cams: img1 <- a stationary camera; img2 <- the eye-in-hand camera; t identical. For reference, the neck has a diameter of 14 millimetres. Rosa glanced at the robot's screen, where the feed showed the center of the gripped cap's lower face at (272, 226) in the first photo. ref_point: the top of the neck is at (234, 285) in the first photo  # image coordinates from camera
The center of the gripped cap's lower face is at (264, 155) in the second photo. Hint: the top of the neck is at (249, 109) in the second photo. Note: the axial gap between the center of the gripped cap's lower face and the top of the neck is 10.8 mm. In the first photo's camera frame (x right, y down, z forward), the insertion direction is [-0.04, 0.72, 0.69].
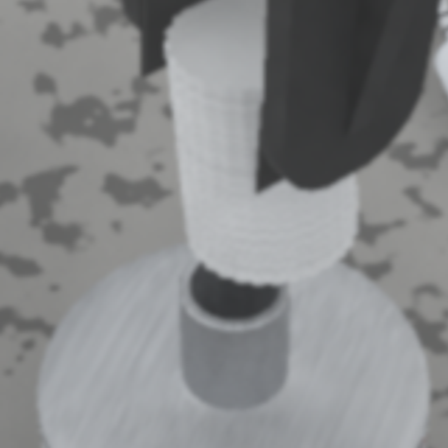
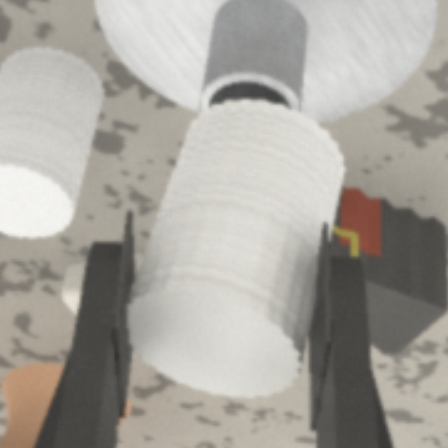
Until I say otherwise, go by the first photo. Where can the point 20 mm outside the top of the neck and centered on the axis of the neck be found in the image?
(234, 172)

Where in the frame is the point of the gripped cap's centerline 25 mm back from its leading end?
(259, 58)

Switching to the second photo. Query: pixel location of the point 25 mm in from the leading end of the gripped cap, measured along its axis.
(216, 321)

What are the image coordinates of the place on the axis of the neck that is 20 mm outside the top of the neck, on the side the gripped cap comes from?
(234, 228)

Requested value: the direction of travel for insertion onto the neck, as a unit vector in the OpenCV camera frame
[0.14, -0.68, 0.72]

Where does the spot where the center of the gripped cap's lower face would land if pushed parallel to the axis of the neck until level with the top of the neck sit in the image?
(271, 94)

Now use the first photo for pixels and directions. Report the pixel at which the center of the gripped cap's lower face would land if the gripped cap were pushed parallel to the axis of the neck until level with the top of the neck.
(271, 285)

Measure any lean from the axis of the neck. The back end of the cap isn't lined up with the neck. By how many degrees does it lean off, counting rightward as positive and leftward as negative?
-4°

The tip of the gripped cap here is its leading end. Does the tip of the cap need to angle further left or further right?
Further left

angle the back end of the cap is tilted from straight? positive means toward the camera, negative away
-7°

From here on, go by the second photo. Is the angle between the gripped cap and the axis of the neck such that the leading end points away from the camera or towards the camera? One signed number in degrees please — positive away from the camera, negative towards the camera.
1
